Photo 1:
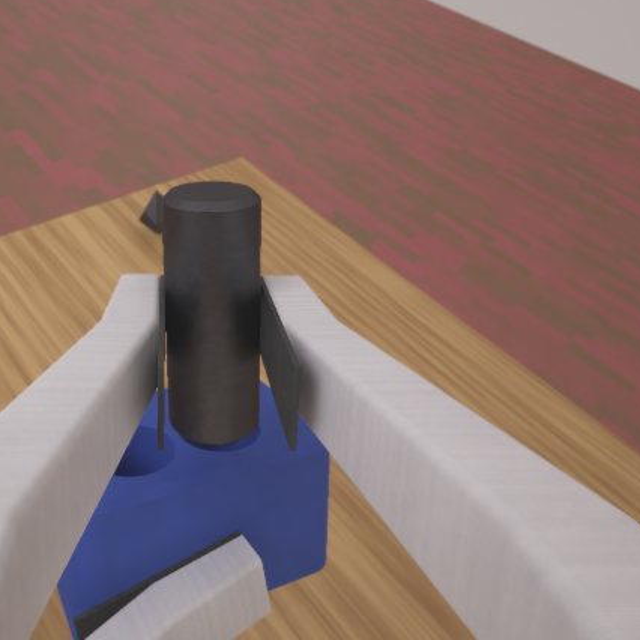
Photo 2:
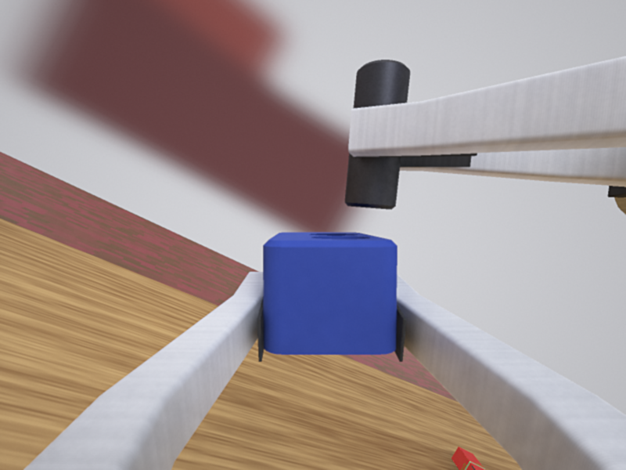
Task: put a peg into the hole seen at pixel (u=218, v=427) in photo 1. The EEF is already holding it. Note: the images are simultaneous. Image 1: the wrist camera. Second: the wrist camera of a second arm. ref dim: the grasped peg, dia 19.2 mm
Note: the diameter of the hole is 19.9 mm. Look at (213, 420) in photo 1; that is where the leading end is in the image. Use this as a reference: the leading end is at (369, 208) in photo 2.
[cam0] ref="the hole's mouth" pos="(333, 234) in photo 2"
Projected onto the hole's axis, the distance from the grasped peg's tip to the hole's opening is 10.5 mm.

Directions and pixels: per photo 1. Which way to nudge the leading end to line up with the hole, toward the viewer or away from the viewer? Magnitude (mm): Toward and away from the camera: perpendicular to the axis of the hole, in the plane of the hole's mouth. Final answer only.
15.1 mm away

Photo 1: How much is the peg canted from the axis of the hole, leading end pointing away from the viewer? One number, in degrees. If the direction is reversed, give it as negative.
5.3
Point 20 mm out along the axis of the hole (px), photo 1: (218, 348)
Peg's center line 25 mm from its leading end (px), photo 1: (212, 312)
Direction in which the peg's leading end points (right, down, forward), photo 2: [-0.08, 0.99, 0.11]
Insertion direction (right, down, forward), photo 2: [0.00, 1.00, 0.06]
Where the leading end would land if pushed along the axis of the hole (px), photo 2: (369, 235)
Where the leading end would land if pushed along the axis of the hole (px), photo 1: (213, 465)

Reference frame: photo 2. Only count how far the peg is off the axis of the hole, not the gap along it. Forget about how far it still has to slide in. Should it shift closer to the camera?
No

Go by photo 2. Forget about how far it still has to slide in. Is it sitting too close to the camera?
Yes
